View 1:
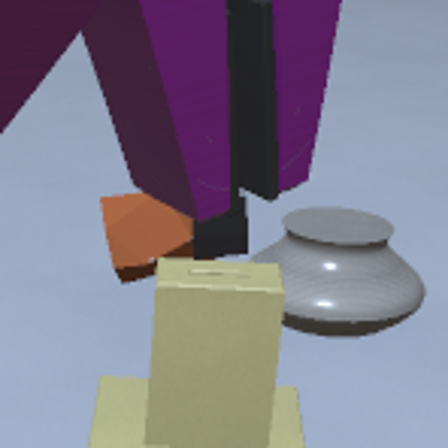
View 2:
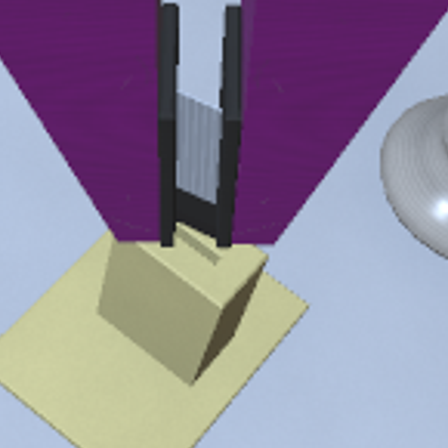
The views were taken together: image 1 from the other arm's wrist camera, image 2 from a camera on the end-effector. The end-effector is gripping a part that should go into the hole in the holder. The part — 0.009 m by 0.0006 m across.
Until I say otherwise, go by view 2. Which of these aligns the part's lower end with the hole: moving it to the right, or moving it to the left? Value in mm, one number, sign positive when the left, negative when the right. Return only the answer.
0
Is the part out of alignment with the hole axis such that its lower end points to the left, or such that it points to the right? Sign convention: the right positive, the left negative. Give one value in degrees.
+8
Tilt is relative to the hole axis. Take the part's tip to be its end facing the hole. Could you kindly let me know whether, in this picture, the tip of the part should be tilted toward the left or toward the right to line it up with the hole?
The tip should be tilted toward the left.
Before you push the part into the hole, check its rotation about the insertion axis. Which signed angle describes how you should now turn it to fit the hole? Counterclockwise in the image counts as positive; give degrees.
-9°
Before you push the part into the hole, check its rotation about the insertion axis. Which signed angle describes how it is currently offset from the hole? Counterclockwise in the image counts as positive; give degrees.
+9°
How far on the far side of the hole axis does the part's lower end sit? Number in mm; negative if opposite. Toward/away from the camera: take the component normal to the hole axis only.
0
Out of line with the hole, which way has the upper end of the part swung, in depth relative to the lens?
Toward the lens
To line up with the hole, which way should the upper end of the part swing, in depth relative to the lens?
Away from the lens
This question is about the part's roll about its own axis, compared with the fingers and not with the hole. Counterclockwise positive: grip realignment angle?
+27°
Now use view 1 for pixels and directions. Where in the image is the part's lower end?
(220, 256)
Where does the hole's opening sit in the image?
(219, 273)
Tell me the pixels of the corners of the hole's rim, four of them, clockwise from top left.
(189, 269), (249, 272), (250, 276), (189, 273)
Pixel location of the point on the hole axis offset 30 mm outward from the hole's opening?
(231, 90)
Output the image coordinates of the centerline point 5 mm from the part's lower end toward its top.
(220, 228)
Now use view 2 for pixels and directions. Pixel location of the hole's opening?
(192, 240)
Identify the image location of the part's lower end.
(197, 229)
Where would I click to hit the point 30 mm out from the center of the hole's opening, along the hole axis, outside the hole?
(230, 125)
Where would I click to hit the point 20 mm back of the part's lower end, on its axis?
(200, 157)
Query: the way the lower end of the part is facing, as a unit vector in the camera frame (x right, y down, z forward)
[-0.01, 0.53, 0.85]
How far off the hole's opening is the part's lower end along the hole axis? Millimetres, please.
3 mm
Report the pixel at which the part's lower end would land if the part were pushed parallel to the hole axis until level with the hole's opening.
(194, 238)
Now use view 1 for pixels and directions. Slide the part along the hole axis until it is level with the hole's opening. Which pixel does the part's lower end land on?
(219, 272)
